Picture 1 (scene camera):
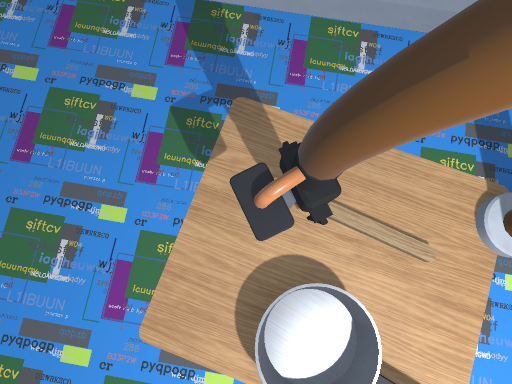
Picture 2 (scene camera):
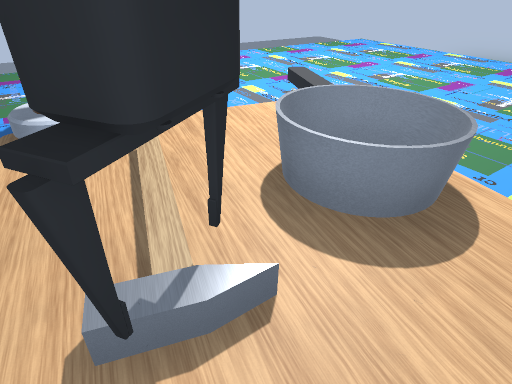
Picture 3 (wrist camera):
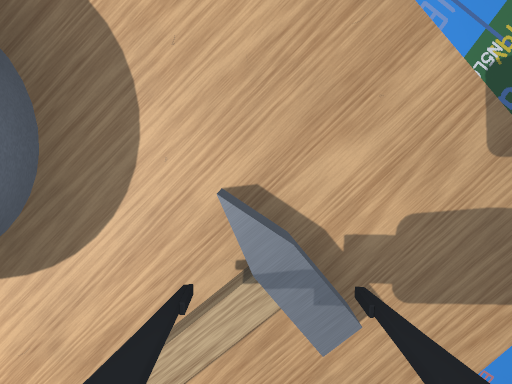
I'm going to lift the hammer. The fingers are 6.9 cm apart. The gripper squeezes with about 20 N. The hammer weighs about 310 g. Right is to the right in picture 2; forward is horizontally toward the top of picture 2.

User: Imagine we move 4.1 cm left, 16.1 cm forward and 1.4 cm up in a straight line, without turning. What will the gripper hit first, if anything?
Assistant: Nothing
